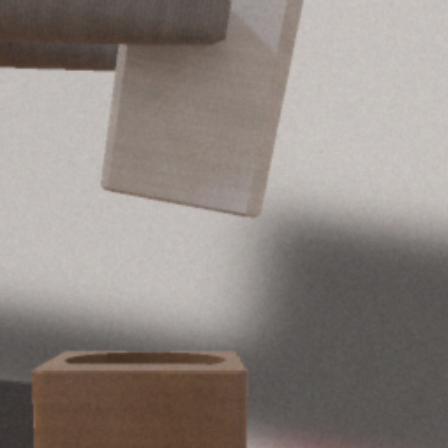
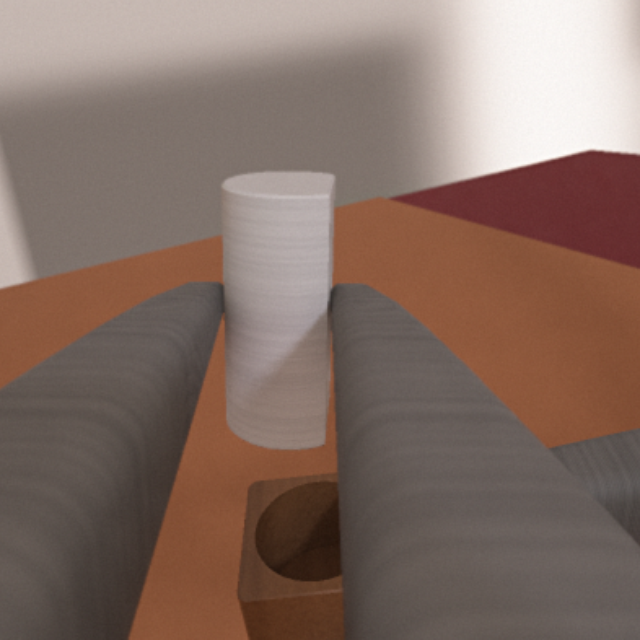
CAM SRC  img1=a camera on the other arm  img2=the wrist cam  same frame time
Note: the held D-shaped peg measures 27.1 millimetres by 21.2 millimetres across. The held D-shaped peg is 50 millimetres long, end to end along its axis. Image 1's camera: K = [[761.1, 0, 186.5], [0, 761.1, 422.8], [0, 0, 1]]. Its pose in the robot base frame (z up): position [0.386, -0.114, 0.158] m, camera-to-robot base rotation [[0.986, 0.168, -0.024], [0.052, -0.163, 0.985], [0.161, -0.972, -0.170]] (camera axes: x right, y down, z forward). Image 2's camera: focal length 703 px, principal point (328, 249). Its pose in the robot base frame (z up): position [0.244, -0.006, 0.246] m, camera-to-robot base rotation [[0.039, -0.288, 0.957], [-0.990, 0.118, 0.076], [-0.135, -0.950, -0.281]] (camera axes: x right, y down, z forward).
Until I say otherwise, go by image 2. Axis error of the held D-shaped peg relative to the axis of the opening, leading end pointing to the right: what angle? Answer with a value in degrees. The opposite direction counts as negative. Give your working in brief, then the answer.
Leading end at (291, 417)
50 mm back along its center line: (292, 183)
If it were straight, that would be at (252, 198)
The difference has a component of 43.5 px to the right
At about 5.37 px/mm, that's 43.5 / 5.37 = 8.1 mm
Its tail end leans asin(8.1 / 50) = 9° that way, so its leading end points to the left
=> -9
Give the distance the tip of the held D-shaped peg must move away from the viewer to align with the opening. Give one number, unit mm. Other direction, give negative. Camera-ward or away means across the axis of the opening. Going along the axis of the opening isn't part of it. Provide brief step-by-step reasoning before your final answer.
Image 2: leading end at (291, 417), opening at (316, 527)
Image 1: leading end at (180, 202), opening at (145, 359)
Let g be the gap along the axis, d the offset away from image 2's camera, and s the offset to the right in image 2
s ≈ -1.4 mm
In image 2 it looks 22.4 mm out along the axis: 0.68 g + 0.73 d = 22.4
In image 1 it looks 26.1 mm out along the axis: 0.99 g + 0.01 d - 0.1 s = 26.1
Solving: g = 26.2 mm, d = 6.3 mm
=> -6.3
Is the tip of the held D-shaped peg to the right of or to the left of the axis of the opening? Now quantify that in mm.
left, 1.4 mm
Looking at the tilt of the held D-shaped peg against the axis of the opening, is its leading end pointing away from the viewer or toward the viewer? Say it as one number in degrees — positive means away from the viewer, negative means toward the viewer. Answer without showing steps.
-9
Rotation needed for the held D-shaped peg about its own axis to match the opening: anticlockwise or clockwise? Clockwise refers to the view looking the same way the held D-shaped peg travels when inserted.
anticlockwise
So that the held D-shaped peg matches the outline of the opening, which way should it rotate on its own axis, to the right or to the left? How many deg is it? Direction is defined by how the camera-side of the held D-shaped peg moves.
right, 4 deg
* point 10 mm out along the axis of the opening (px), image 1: (144, 300)
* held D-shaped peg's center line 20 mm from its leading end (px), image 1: (202, 73)
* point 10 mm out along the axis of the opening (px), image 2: (310, 493)
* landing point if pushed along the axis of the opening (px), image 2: (307, 507)
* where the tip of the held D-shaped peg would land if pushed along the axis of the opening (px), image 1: (180, 358)
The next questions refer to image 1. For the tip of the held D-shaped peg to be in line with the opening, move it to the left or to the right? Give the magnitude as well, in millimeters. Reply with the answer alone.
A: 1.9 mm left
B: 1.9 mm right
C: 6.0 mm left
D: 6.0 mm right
C
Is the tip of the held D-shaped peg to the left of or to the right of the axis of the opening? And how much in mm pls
right, 6.0 mm
